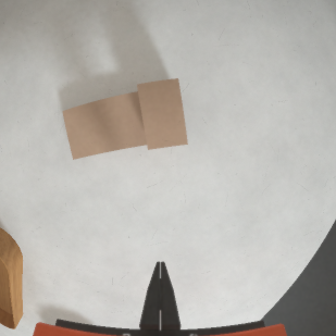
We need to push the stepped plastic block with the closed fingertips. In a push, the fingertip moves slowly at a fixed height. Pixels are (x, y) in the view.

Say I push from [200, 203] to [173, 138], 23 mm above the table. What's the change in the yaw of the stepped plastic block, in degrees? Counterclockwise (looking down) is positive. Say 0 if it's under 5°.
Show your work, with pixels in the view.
In the view, it goes mostly up.
The center of mass is at [136, 119].
The push's line passes right of the center of mass.
Pushing up, right of the center of mass, turns it counterclockwise.
Answer: 10
